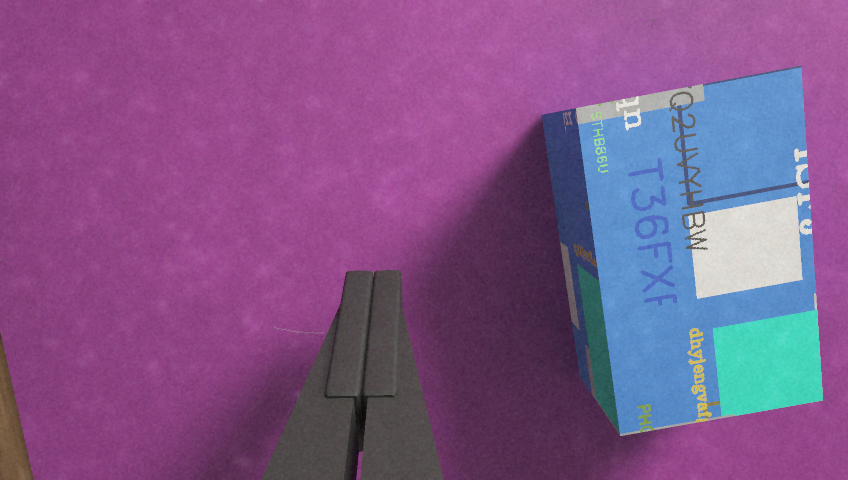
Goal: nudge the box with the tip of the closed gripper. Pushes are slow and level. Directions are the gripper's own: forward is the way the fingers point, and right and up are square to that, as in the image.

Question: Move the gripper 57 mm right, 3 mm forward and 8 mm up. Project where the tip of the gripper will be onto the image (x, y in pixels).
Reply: [633, 255]

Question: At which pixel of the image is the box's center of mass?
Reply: [671, 247]

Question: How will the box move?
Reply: It slides along with almost no turn.
